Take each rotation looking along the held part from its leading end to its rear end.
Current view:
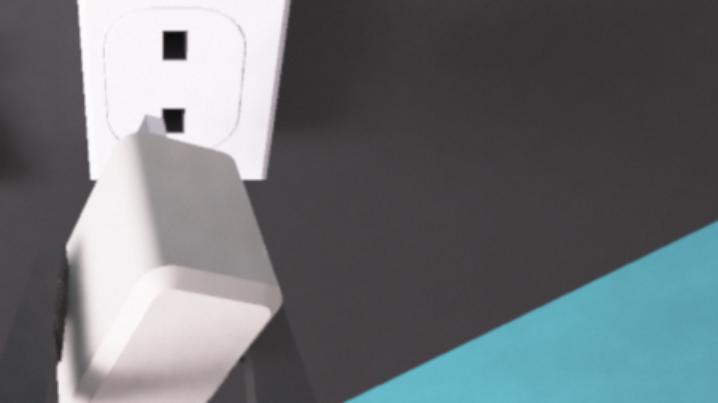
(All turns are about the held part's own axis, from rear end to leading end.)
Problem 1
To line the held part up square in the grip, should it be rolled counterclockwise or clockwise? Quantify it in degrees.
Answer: 23 deg clockwise

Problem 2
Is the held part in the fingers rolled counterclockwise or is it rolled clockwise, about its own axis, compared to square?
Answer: Counterclockwise
